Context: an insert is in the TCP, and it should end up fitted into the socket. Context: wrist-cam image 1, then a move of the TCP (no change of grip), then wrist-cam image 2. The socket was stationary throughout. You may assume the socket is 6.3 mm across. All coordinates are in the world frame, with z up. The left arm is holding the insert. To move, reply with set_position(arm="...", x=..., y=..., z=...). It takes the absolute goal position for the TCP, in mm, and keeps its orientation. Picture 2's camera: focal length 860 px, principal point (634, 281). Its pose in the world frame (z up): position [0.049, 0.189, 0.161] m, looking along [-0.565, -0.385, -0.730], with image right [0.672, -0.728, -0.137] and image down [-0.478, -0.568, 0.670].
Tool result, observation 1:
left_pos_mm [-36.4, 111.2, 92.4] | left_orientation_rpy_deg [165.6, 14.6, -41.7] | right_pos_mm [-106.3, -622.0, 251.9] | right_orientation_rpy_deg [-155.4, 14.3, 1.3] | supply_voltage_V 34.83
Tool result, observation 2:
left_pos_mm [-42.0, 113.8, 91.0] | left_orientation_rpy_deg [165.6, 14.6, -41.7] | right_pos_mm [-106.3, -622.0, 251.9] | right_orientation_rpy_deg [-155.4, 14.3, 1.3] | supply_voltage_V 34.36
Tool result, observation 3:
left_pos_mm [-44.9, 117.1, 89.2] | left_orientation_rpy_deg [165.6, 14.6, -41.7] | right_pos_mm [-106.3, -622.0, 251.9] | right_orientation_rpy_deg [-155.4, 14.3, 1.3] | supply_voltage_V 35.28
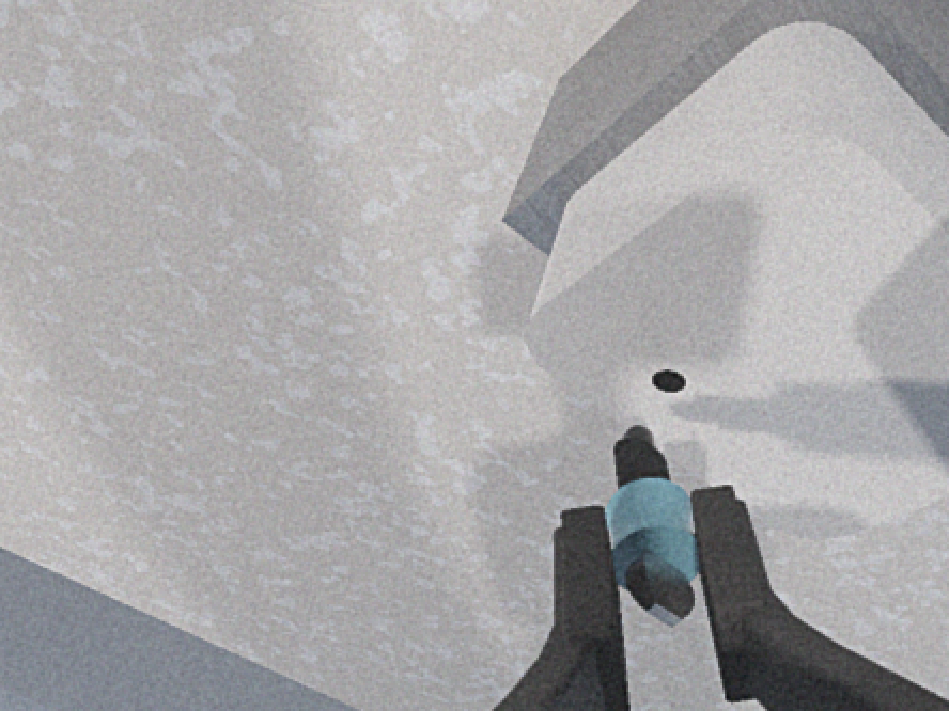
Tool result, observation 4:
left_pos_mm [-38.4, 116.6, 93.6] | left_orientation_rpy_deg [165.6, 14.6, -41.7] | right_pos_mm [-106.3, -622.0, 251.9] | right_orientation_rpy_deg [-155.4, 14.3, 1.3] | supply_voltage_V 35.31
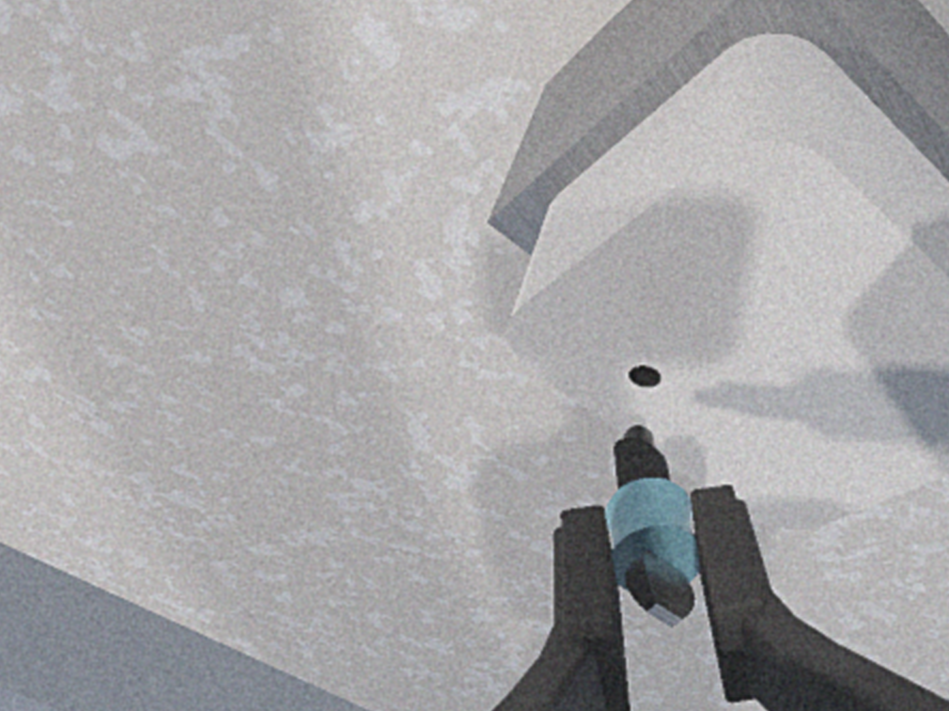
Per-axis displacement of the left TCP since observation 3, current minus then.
[6.5, -0.5, 4.4]

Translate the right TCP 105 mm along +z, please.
set_position(arm="right", x=-106.3, y=-622.0, z=356.9)

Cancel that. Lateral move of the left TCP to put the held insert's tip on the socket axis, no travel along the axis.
set_position(arm="left", x=-37.5, y=117.8, z=93.6)
